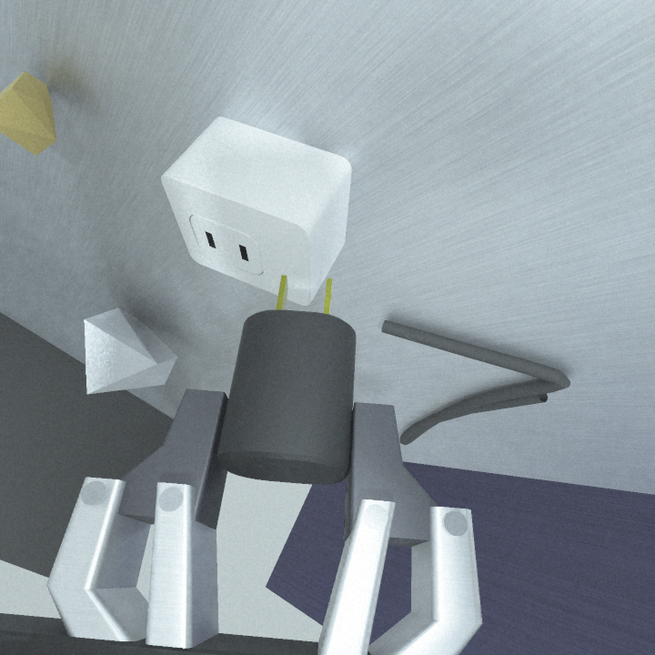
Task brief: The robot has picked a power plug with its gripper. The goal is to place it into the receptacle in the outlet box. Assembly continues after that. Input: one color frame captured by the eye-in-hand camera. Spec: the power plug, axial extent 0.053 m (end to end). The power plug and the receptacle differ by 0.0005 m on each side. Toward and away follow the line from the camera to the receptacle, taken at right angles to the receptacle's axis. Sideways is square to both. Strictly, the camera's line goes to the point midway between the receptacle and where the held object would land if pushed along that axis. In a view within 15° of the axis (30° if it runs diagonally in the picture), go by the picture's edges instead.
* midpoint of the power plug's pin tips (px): (307, 282)
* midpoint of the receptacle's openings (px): (227, 246)
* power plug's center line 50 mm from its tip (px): (285, 459)
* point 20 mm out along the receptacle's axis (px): (193, 291)
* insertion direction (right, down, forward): [0.42, -0.80, 0.44]
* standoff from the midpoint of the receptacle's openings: 9.1 mm
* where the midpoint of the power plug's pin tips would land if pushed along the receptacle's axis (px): (320, 260)
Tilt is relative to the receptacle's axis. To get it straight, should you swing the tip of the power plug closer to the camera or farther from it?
closer
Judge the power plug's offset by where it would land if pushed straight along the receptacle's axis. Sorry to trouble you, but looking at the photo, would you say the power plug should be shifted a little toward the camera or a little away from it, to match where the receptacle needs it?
away
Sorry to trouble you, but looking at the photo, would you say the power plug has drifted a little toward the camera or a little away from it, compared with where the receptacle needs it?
toward
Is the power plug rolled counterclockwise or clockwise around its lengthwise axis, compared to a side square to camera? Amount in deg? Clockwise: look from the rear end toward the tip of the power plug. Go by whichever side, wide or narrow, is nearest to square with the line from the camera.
counterclockwise, 6°
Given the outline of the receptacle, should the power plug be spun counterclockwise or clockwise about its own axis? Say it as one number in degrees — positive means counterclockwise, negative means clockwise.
-1
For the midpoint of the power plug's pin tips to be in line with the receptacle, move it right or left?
left
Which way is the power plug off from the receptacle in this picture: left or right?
right
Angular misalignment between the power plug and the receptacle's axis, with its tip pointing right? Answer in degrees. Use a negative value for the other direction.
-18
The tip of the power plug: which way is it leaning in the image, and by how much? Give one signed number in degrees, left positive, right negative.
18°
